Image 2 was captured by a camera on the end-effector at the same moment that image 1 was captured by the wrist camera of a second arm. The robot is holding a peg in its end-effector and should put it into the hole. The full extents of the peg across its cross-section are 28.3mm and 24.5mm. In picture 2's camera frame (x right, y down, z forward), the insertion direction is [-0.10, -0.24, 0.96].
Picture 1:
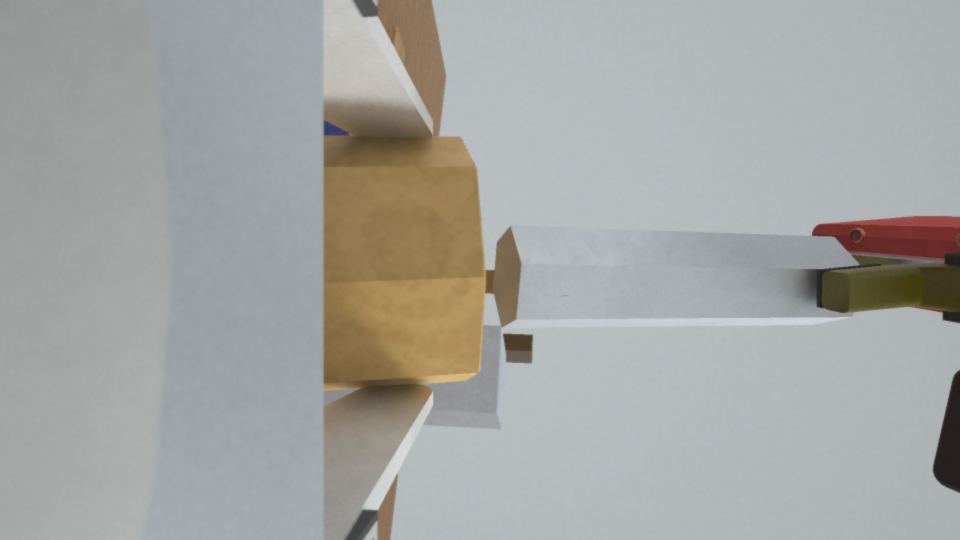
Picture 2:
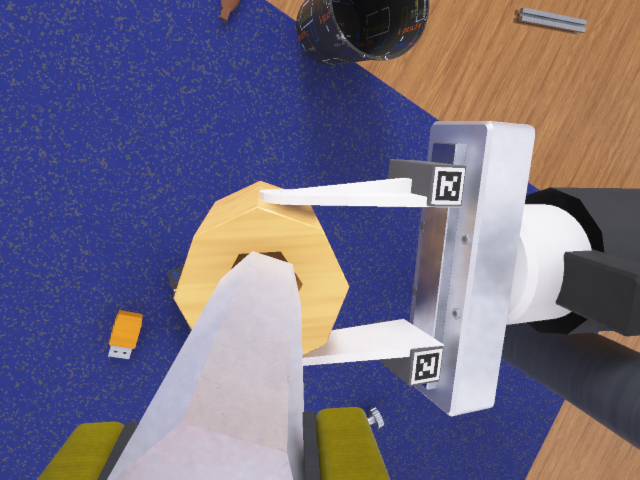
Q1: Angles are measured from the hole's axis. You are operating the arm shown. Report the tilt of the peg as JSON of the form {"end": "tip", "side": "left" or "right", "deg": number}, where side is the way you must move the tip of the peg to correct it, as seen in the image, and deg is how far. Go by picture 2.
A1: {"end": "tip", "side": "left", "deg": 3.4}
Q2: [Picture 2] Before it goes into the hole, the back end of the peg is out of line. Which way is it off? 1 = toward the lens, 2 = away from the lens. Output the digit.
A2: 1
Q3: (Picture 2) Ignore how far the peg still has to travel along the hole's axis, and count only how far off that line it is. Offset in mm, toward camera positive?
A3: 2.4 mm
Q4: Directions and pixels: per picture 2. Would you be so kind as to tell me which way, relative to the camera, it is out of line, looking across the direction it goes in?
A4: Toward the camera
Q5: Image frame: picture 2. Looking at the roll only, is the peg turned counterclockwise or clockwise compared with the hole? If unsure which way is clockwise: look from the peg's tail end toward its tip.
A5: clockwise
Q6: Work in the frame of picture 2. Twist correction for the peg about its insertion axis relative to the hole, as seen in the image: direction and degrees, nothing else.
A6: counterclockwise 21.2°
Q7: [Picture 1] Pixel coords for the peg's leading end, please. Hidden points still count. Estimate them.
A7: (505, 278)
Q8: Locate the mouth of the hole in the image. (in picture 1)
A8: (464, 270)
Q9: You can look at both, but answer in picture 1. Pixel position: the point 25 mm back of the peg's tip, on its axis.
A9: (593, 279)
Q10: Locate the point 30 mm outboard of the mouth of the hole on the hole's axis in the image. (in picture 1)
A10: (574, 266)
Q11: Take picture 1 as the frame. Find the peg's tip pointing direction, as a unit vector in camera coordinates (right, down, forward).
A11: [-0.97, -0.02, -0.23]
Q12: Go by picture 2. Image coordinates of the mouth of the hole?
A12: (262, 286)
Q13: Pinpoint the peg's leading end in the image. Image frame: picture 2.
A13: (261, 291)
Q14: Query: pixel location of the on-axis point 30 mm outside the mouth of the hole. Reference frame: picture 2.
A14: (260, 320)
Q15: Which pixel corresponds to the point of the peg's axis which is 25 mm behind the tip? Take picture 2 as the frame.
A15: (255, 316)
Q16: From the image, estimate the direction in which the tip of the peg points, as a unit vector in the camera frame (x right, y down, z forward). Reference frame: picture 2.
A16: [-0.05, -0.19, 0.98]
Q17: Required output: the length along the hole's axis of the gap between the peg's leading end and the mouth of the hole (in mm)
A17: 10.9
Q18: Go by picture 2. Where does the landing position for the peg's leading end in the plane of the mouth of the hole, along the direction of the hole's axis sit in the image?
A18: (261, 280)
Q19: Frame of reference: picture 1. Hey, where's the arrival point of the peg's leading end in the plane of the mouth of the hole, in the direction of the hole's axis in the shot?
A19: (465, 279)
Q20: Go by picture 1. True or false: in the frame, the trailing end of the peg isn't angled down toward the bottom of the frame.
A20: False
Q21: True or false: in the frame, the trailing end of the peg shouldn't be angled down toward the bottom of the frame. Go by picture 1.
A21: True
